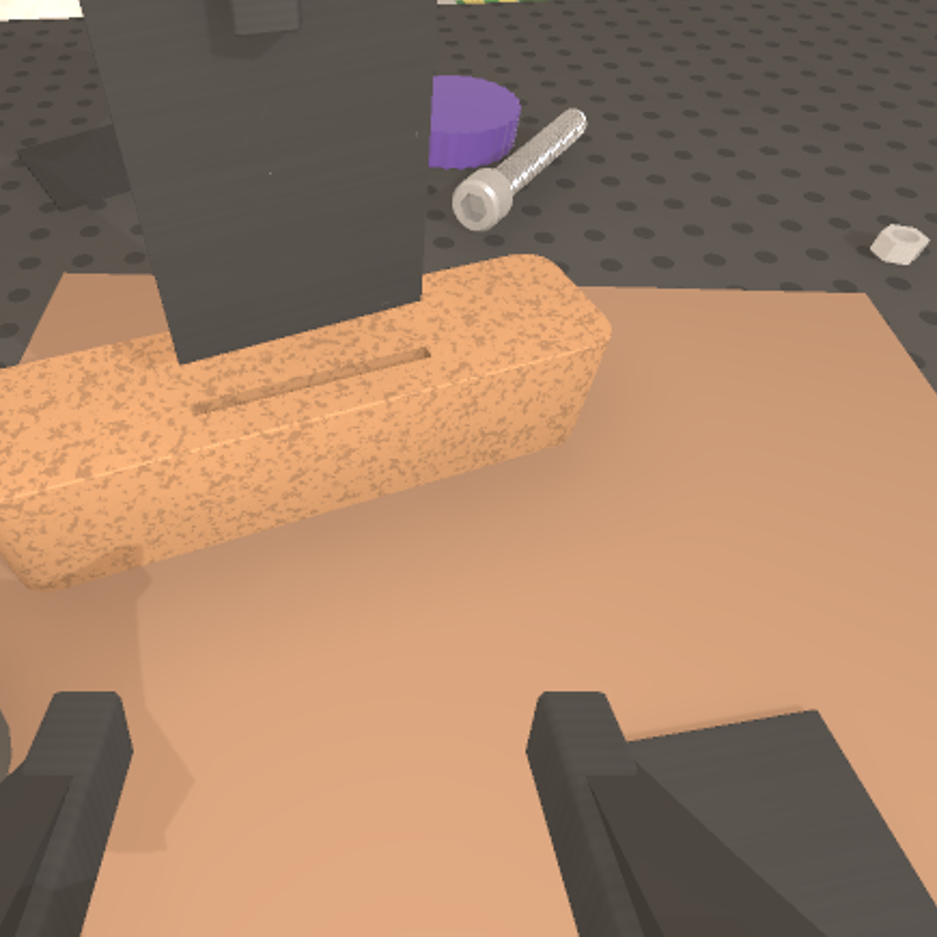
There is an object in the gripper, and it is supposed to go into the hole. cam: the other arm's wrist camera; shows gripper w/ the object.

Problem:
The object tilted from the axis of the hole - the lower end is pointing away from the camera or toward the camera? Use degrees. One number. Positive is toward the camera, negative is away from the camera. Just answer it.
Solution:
4.0
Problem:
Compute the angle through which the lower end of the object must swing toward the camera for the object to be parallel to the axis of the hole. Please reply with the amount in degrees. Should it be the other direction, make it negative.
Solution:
-4.0
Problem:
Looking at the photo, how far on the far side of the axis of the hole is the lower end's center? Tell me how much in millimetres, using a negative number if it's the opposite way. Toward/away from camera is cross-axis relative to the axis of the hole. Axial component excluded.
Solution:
3
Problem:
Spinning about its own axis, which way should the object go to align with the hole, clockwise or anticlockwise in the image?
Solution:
It should go clockwise.
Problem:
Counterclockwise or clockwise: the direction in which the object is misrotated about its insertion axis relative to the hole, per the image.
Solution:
counterclockwise
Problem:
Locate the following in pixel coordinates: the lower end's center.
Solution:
(303, 329)
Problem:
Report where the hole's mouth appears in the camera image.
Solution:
(314, 379)
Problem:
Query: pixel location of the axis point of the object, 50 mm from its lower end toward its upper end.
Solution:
(276, 56)
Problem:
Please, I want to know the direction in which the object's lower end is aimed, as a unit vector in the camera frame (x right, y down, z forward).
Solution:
[0.05, 0.67, 0.74]
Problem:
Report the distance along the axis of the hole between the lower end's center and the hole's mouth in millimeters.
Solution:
11 mm
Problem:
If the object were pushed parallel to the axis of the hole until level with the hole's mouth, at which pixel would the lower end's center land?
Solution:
(305, 370)
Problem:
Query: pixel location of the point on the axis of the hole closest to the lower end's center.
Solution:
(313, 338)
